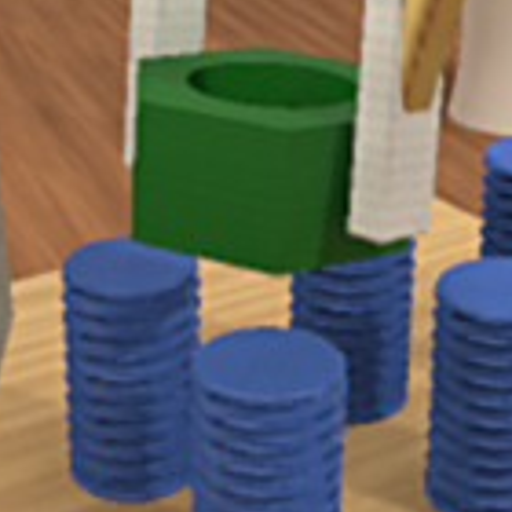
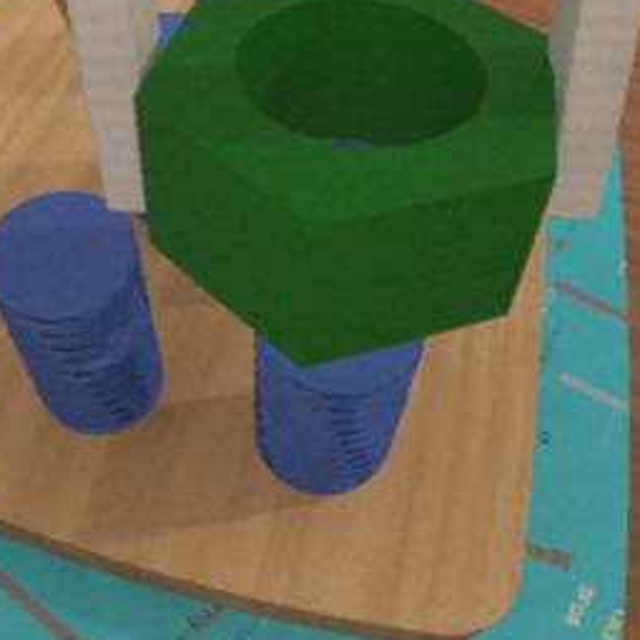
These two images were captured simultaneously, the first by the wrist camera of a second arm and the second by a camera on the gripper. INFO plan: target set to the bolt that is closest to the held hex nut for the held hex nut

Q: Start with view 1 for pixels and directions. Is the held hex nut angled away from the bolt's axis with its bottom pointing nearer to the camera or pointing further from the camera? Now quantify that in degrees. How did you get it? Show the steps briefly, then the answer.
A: If it were straight, the held hex nut would be seen about 67° from end-on
It's seen about 70° from end-on
Its top leans 70 - 67 = 3° further from the camera, so its bottom points nearer to the camera
Answer: nearer, 3 degrees
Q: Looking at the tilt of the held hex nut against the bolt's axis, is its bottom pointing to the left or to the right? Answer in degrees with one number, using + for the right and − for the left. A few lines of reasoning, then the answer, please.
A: Bottom at (264, 219)
10 mm back along its center line: (269, 140)
If it were straight, that would be at (265, 142)
The difference has a component of 4.6 px to the right
At about 8.43 px/mm, that's 4.6 / 8.43 = 0.5 mm
Its top leans asin(0.5 / 10) = 3° that way, so its bottom points to the left
Answer: -3
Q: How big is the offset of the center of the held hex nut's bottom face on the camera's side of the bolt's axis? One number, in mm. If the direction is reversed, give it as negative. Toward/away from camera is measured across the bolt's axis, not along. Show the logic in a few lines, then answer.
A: View 1: bottom at (264, 219), bolt at (268, 359)
View 2: bottom at (344, 210), bolt at (341, 316)
Let g be the gap along the axis, d the offset away from view 1's camera, and s the offset to the right in view 1
s ≈ -0.8 mm
In view 1 it looks 16.7 mm out along the axis: 0.88 g + 0.47 d = 16.7
In view 2 it looks -1.2 mm across the axis (right is positive): -0.78 d + 0.62 s = -1.2
Solving: g = 18.5 mm, d = 0.9 mm
Answer: -0.9
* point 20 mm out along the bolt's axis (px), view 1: (270, 210)
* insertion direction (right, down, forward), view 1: [-0.01, 0.93, 0.36]
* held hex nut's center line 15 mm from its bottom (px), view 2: (359, 83)
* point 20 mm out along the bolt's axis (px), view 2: (358, 201)
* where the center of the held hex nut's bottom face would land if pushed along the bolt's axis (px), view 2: (330, 314)
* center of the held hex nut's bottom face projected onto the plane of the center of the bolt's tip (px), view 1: (262, 355)
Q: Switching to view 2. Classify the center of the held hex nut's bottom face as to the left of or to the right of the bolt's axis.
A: left
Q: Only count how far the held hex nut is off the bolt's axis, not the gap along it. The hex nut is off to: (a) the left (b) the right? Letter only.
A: a
